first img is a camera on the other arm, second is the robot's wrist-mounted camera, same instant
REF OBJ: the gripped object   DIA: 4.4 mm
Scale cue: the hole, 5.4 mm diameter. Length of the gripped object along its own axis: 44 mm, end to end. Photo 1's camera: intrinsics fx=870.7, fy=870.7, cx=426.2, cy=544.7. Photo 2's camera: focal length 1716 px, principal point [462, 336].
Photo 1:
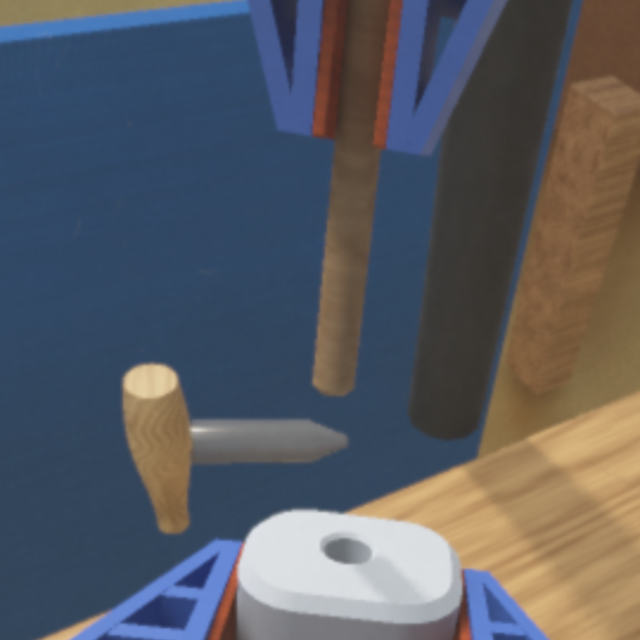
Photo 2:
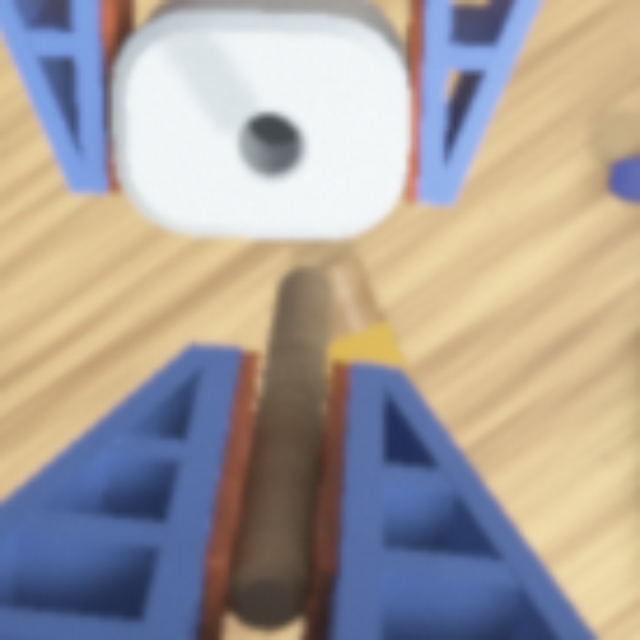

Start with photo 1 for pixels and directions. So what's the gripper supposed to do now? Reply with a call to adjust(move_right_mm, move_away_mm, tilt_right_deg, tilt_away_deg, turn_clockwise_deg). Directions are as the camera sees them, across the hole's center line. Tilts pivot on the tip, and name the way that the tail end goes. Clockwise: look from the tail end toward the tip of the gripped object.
adjust(3.4, -7.5, -1, -3, 0)
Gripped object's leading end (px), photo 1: [332, 391]
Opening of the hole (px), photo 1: [348, 547]
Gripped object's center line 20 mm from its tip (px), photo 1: [352, 195]
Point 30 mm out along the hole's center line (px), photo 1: [379, 277]
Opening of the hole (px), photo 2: [268, 146]
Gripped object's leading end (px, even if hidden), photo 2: [305, 290]
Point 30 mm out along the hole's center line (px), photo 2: [242, 253]
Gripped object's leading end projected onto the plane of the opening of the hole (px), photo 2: [312, 233]
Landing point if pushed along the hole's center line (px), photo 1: [321, 509]
